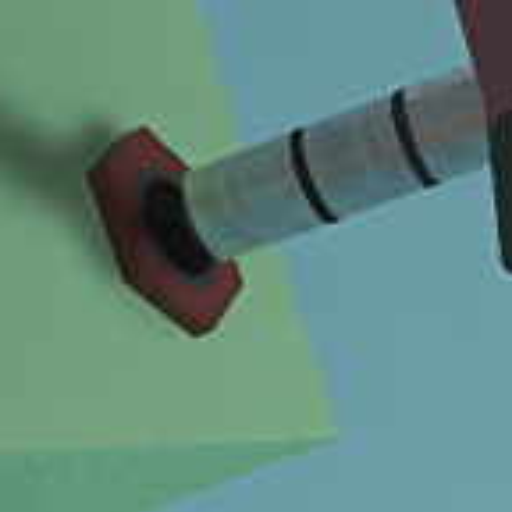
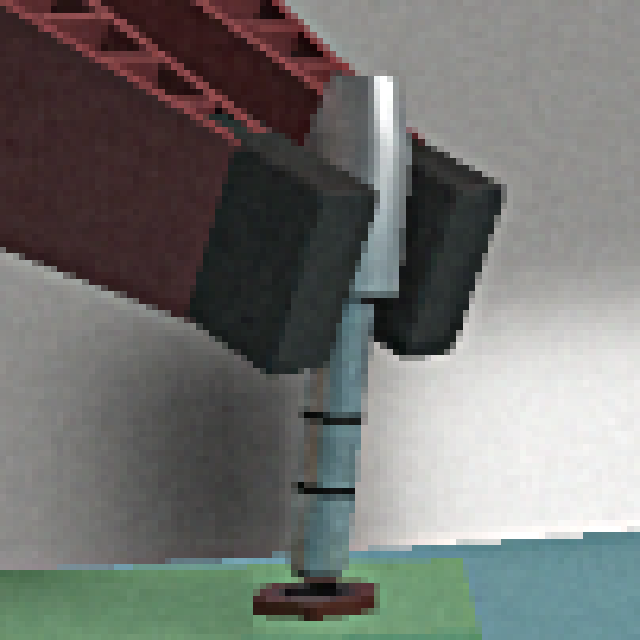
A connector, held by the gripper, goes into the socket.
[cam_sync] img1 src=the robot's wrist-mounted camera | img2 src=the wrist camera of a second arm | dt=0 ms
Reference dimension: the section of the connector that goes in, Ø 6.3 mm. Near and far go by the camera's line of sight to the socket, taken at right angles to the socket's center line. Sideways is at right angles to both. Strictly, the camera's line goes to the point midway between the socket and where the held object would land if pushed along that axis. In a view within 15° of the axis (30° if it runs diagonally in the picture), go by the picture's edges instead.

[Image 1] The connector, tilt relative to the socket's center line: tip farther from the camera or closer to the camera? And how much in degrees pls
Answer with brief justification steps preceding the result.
If it were straight, the connector would be seen about 61° from end-on
It's seen about 68° from end-on
Its tail end leans 68 - 61 = 7° farther from the camera, so its tip points closer to the camera
So: 7° closer

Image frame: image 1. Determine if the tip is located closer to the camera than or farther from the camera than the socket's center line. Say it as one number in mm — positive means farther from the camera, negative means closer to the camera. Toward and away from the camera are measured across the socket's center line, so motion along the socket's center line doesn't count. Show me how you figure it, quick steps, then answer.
Image 1: tip at (196, 220), socket at (178, 228)
Image 2: tip at (315, 576), socket at (316, 590)
Let g be the gap along the axis, d the offset away from image 1's camera, and s the offset downward in image 1
s ≈ 0.0 mm
In image 1 it looks 1.4 mm out along the axis: 0.87 g + 0.49 d = 1.4
In image 2 it looks 0.0 mm across the axis (right is positive): 0.97 d + 0.26 s = 0.0
Solving: g = 1.6 mm, d = 0.0 mm
So: 0.0
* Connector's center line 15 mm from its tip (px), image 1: (391, 148)
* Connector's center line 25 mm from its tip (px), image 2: (340, 338)
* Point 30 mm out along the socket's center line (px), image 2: (305, 303)
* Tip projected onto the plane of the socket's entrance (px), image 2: (316, 590)
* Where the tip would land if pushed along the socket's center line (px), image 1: (178, 228)
